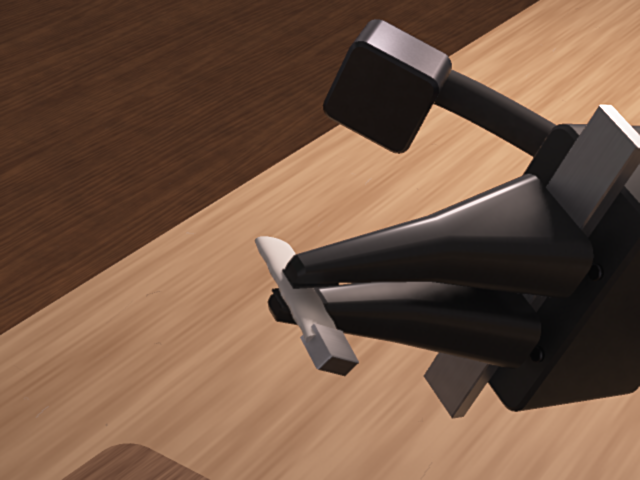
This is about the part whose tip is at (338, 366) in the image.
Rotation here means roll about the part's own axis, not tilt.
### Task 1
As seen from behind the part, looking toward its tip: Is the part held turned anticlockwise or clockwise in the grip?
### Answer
anticlockwise

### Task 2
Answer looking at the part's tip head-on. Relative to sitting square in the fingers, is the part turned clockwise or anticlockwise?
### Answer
clockwise

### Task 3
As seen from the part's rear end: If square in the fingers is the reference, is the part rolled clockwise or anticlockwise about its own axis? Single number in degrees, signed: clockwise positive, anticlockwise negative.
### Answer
-18.7

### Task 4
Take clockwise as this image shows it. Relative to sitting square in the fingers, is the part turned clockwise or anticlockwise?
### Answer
clockwise
